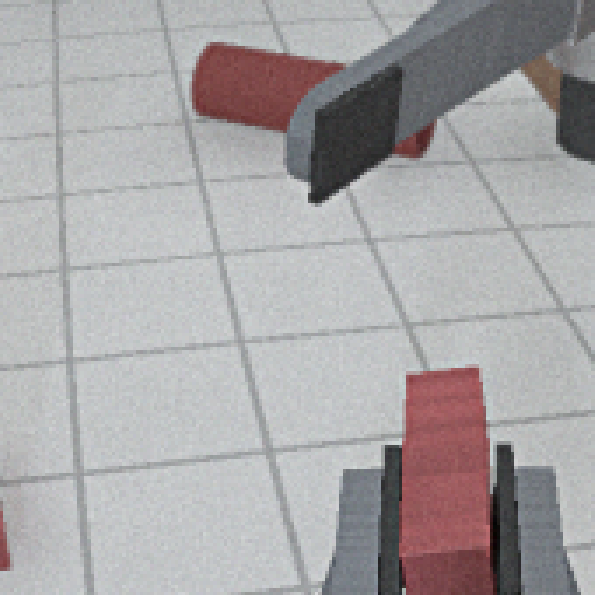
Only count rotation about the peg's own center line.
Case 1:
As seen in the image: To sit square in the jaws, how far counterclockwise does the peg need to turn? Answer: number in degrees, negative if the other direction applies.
-7
